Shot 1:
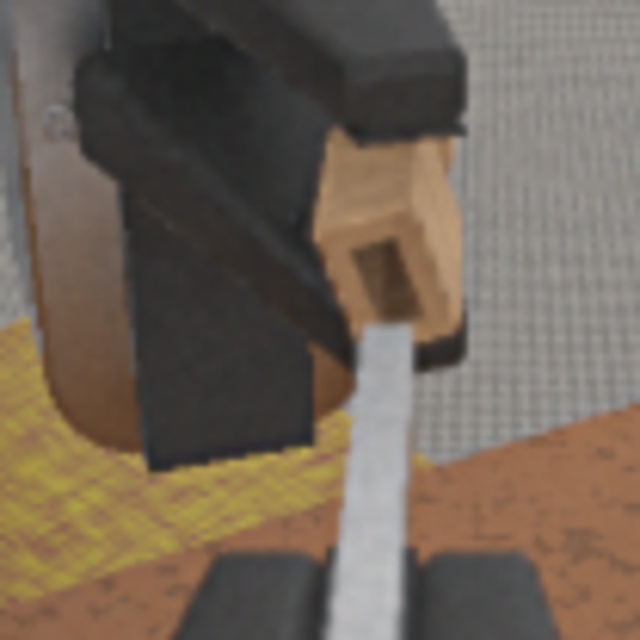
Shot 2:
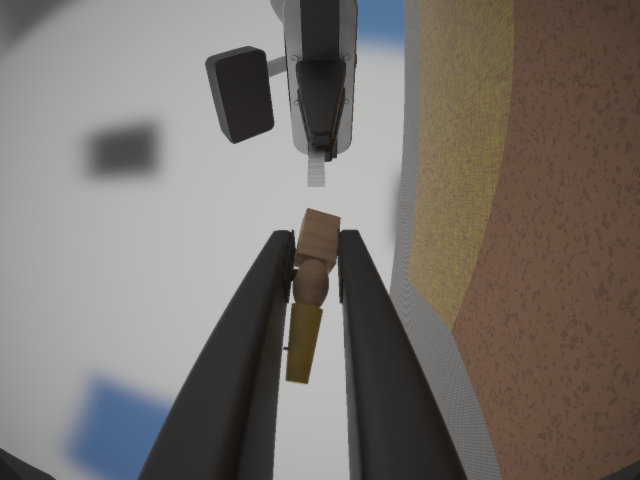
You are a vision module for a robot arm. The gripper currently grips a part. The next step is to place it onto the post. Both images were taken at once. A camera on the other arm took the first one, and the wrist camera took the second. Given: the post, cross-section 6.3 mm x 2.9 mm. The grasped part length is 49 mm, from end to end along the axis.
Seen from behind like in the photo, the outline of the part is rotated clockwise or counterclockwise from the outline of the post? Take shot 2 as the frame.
clockwise
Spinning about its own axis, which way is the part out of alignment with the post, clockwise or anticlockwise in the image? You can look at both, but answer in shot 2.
It's out clockwise.
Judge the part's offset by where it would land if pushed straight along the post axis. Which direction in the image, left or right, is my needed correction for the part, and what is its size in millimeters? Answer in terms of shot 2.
Left, 1.6 mm
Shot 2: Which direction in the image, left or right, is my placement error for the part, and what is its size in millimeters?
Right, 1.6 mm
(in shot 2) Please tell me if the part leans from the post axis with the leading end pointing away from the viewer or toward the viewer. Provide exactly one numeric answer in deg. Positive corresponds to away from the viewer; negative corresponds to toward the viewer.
-1
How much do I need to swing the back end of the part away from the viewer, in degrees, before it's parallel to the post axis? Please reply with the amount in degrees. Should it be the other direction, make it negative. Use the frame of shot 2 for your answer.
-1
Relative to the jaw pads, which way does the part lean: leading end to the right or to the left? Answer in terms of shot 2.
right
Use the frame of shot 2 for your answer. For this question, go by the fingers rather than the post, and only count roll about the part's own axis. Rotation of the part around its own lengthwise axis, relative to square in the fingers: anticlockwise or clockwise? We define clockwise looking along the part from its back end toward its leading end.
clockwise
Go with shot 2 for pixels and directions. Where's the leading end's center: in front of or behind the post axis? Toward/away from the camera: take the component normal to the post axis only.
in front
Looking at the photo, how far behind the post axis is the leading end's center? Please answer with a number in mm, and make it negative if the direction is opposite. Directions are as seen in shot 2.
-0.7
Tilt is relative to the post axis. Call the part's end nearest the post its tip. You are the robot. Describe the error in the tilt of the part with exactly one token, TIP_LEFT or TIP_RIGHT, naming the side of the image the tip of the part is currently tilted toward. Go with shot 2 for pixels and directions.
TIP_RIGHT
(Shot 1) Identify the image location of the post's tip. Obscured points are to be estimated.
[388, 374]
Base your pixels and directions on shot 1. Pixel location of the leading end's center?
[387, 284]
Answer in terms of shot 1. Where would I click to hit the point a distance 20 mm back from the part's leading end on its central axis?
[397, 157]
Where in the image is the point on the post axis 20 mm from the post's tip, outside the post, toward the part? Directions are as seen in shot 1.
[398, 250]
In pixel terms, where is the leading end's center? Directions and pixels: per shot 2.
[321, 219]
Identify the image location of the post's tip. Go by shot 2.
[316, 183]
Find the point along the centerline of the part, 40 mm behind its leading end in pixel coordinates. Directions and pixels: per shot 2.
[301, 345]
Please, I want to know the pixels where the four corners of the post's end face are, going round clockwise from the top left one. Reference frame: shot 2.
[307, 181], [324, 180], [325, 186], [307, 187]
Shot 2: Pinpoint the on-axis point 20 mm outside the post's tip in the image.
[315, 226]
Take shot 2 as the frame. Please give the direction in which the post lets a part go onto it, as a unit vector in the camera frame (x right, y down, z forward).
[-0.03, -0.80, 0.60]
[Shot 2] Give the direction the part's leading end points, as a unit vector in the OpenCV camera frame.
[0.10, -0.80, 0.59]
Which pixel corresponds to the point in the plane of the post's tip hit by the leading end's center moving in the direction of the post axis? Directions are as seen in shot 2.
[320, 182]
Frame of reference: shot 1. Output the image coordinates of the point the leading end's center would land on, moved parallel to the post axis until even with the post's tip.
[377, 399]
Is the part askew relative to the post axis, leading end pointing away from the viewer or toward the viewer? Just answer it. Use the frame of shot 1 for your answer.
away
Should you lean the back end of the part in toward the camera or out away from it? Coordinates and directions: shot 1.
away
